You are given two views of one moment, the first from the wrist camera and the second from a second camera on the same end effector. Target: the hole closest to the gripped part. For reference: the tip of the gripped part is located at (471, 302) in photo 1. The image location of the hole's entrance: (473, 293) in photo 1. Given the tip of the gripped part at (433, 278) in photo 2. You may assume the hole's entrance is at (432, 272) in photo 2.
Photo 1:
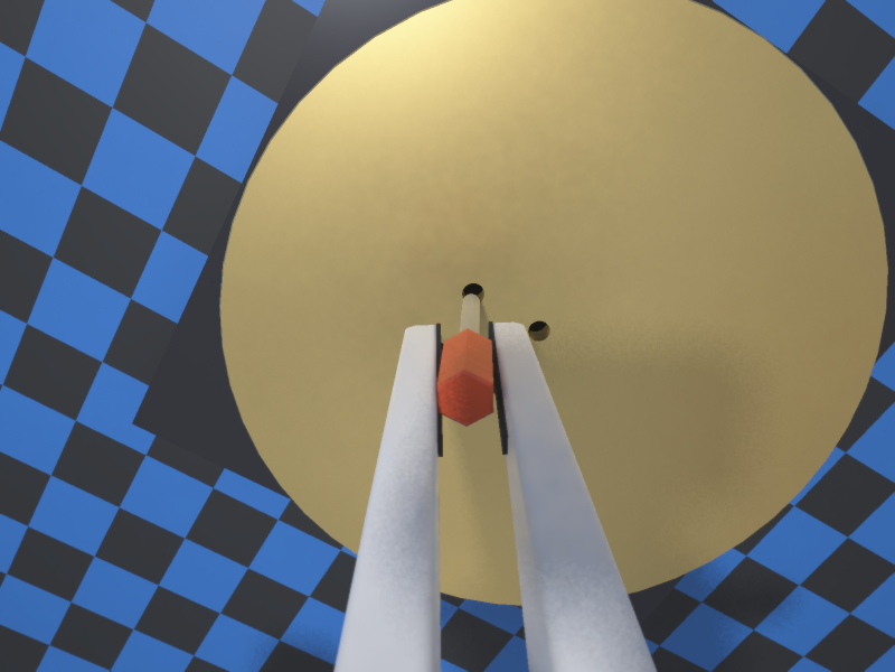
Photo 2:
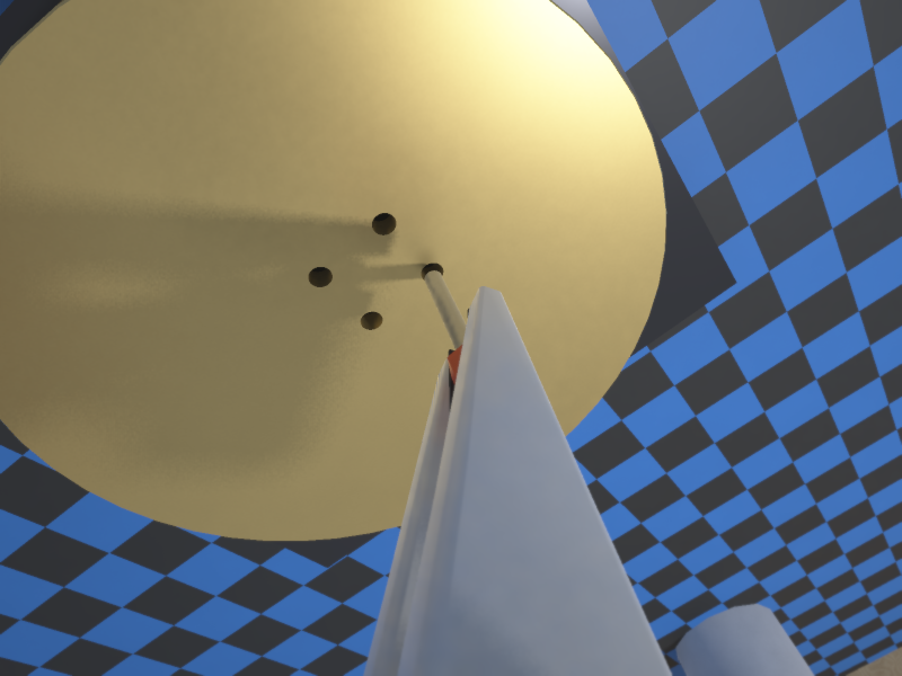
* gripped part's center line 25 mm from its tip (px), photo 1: (469, 339)
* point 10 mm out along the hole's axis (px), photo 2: (441, 295)
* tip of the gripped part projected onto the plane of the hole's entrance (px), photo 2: (429, 269)
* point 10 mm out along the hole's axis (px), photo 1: (474, 306)
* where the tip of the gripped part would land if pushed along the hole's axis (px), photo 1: (470, 297)

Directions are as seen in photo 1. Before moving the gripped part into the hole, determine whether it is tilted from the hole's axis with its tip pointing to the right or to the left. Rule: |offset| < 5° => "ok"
ok

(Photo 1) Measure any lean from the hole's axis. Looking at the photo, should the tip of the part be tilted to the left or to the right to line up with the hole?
To the left.
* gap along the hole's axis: 4 mm

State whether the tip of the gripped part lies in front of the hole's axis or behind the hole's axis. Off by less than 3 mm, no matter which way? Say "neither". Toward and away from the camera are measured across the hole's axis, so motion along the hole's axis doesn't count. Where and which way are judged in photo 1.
neither

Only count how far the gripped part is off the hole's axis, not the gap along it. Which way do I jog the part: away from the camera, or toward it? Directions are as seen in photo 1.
toward
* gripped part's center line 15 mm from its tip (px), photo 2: (449, 312)

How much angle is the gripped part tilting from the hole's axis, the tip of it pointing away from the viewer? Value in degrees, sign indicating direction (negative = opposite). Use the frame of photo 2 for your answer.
+2

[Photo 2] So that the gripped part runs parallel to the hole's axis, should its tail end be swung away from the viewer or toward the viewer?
away
